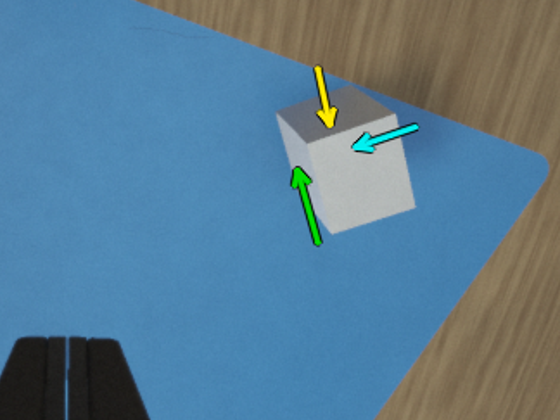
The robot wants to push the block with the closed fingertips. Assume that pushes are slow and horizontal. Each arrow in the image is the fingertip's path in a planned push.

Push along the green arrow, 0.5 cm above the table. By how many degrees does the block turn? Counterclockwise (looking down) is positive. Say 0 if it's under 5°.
-22
